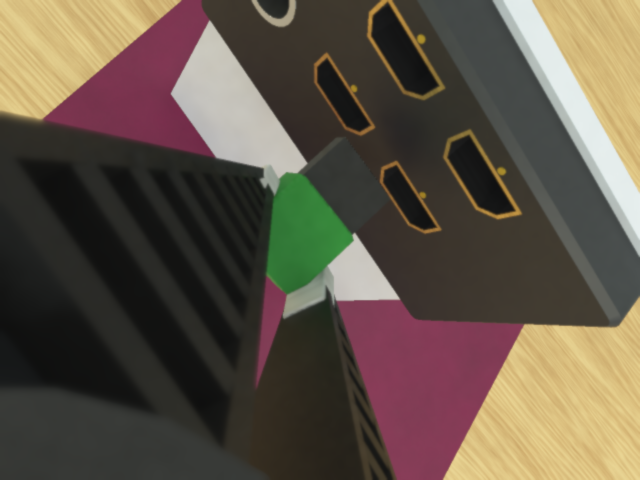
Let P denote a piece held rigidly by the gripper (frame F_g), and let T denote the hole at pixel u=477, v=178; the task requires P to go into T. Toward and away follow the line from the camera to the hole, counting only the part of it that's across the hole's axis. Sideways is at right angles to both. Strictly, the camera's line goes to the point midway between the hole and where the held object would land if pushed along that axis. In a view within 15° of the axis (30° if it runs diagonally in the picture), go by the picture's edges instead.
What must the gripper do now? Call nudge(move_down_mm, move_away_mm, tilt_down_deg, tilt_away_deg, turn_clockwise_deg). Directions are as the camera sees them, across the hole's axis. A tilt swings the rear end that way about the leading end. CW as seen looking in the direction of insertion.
nudge(22.7, -21.3, -3, -16, -8)
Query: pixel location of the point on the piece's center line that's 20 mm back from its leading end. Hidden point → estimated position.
(310, 214)
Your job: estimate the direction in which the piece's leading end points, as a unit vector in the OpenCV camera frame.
[0.72, -0.67, 0.16]
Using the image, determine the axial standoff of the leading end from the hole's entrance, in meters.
0.011
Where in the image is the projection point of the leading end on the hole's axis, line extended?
(452, 201)
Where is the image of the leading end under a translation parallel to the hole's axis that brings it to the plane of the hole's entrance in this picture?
(385, 148)
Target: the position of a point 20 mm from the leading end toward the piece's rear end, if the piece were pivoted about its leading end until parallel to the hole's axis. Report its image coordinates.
(312, 206)
